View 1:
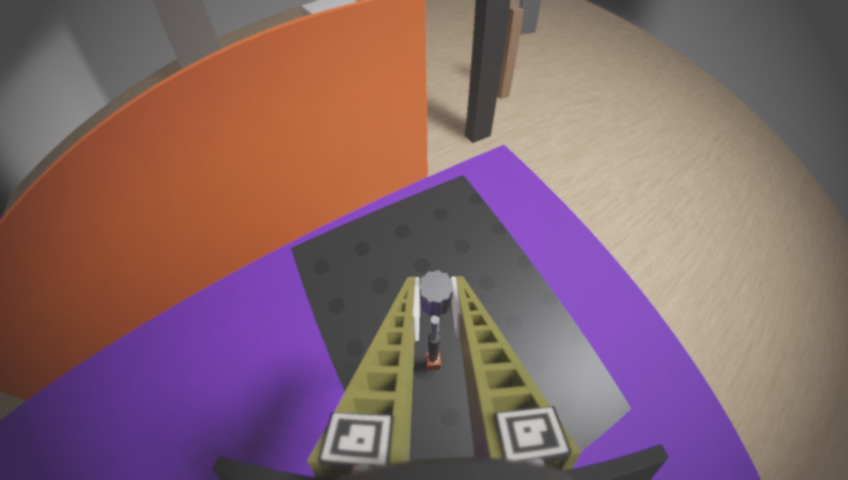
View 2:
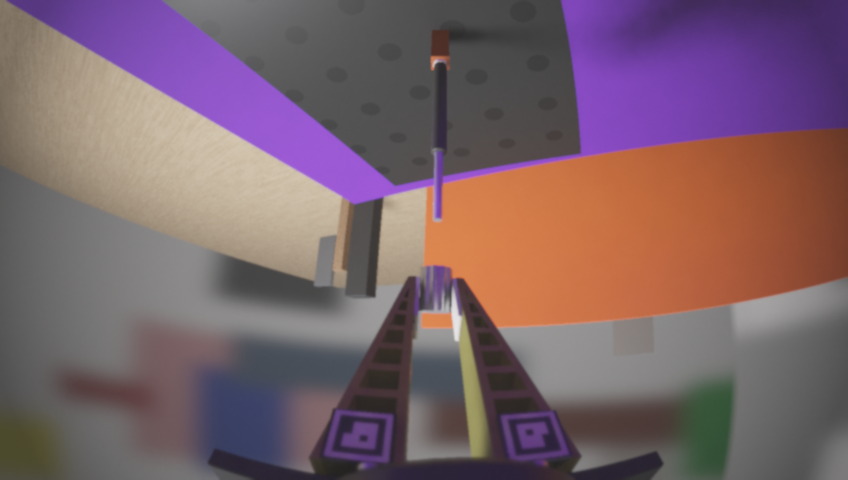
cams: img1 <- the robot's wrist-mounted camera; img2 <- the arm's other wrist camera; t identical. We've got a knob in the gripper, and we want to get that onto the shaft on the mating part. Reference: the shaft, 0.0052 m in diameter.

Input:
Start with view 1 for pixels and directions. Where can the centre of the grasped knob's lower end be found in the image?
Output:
[435, 302]
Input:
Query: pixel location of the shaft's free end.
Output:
[435, 319]
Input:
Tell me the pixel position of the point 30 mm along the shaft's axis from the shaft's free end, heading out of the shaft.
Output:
[435, 302]
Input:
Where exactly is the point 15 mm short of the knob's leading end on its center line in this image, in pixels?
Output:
[435, 292]
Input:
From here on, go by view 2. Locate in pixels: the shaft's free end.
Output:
[437, 220]
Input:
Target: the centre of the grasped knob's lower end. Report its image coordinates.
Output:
[436, 268]
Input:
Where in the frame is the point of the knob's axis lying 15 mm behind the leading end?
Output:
[435, 297]
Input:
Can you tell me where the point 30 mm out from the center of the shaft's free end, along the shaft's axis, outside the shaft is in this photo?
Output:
[436, 273]
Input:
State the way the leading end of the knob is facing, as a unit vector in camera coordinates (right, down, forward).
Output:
[0.04, -0.95, 0.31]
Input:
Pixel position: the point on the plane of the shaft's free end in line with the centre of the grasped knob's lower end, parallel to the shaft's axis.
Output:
[437, 220]
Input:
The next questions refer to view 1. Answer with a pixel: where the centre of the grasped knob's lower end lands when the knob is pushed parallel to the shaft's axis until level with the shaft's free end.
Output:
[434, 317]
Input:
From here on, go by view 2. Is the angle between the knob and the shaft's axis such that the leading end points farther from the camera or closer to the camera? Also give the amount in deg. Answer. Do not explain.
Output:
0°
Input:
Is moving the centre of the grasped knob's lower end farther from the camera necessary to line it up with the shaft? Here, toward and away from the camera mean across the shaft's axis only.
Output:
No
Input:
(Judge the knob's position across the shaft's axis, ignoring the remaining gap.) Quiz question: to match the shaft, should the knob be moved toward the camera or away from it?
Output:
Toward it
